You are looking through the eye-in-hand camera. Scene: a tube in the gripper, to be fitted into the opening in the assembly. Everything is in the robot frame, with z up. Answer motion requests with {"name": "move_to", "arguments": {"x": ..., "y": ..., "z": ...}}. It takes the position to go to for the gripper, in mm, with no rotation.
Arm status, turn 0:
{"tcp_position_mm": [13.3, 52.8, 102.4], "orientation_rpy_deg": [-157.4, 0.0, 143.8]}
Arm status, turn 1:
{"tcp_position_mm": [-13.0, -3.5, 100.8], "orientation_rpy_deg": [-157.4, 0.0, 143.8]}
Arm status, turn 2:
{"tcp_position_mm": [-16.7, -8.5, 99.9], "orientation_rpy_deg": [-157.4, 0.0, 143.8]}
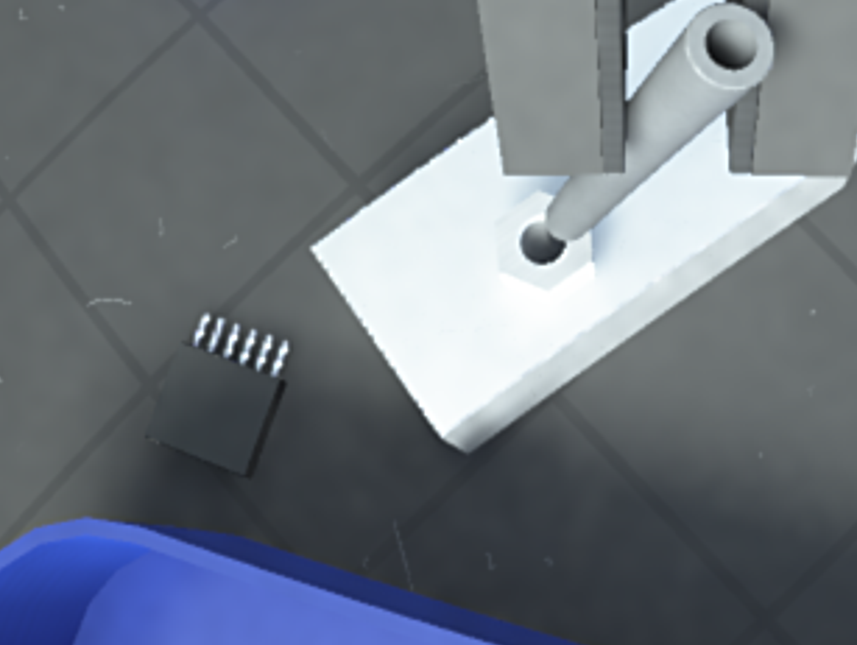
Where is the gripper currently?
[-16.7, -8.5, 99.9]

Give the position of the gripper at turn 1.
[-13.0, -3.5, 100.8]

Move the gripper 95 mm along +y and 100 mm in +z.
{"name": "move_to", "arguments": {"x": -16.7, "y": 86.5, "z": 199.9}}
